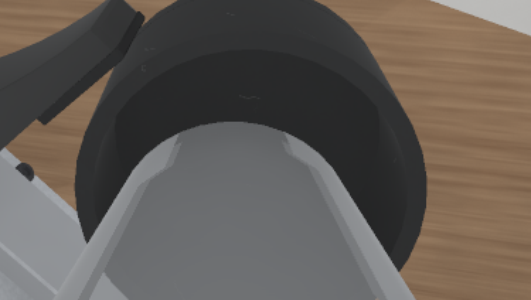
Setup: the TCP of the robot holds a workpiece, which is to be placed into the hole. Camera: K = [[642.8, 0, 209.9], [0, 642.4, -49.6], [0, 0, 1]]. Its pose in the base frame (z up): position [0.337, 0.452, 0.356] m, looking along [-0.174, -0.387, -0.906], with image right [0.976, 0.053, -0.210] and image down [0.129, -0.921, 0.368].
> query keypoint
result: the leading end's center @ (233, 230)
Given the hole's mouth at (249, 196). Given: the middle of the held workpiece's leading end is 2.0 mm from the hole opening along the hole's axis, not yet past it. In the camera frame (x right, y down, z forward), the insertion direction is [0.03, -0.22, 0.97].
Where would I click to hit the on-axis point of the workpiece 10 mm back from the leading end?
(234, 276)

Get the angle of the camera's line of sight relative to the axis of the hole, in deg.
34°

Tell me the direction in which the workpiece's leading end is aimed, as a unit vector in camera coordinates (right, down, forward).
[0.03, -0.22, 0.97]

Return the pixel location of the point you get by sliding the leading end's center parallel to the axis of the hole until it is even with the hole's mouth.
(233, 222)

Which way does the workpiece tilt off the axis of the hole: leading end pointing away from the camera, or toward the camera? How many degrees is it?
0°

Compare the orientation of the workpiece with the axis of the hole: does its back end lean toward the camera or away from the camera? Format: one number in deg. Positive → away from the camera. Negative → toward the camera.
0

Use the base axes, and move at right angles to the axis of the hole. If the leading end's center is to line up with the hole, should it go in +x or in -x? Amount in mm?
+x, 2 mm

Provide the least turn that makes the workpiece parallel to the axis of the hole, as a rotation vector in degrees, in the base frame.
[0, 0, 0]

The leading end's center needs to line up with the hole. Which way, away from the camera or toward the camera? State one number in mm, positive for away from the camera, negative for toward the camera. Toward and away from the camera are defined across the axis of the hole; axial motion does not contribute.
-4

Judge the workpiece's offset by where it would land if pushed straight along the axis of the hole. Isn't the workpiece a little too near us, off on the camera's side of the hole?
No

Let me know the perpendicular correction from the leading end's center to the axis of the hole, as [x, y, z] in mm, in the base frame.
[1.9, 4.6, -1.1]

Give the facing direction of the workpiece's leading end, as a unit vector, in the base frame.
[-0.17, -0.17, -0.97]

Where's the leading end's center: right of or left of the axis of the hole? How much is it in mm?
left, 3 mm

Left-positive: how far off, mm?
3 mm
